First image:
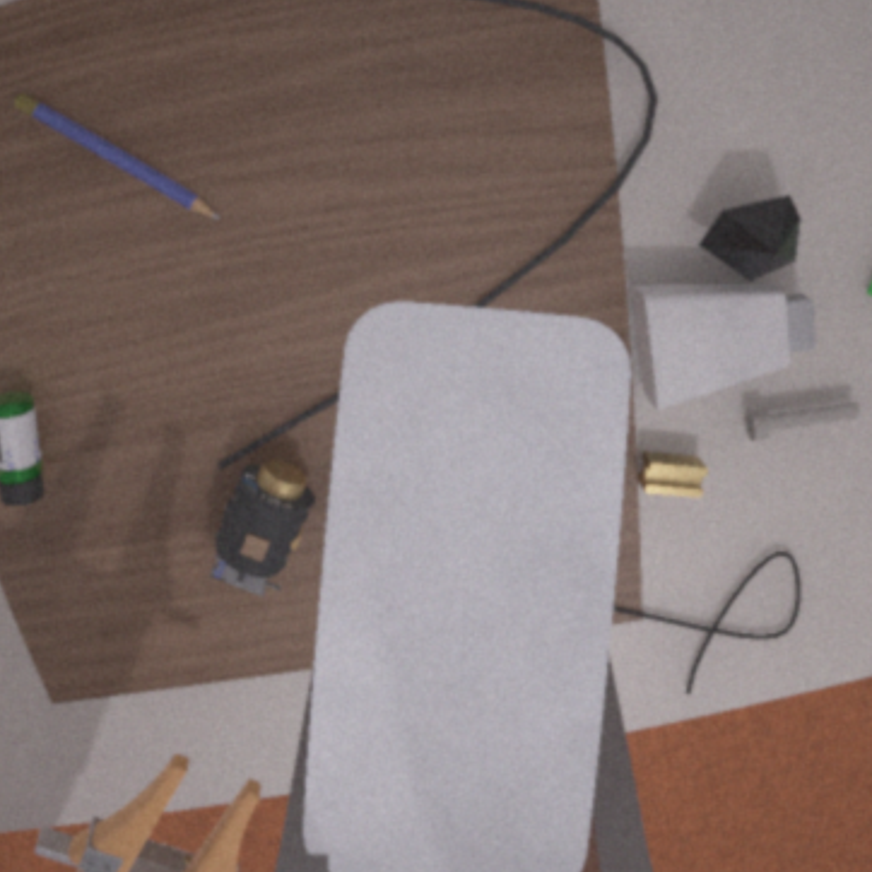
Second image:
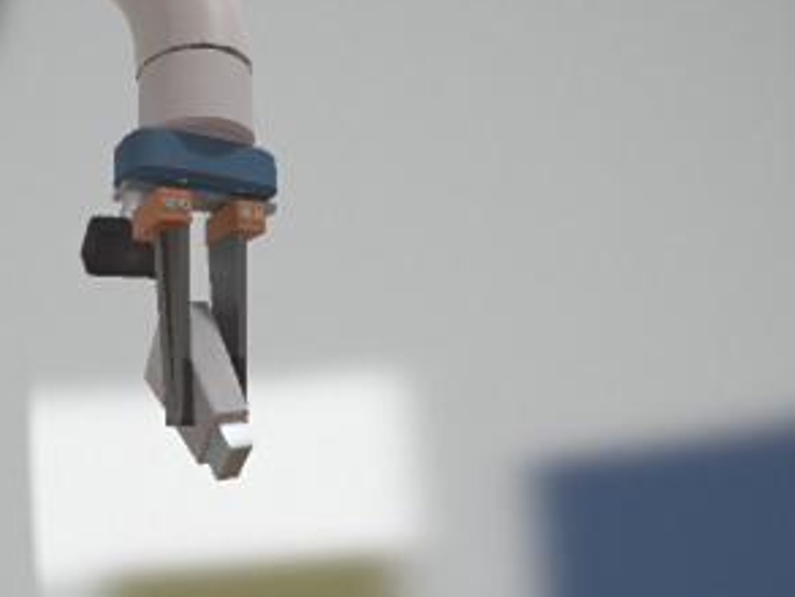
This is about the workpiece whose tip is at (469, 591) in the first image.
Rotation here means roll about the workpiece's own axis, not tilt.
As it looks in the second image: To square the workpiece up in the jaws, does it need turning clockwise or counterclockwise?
Clockwise
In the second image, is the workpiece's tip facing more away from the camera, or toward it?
Toward
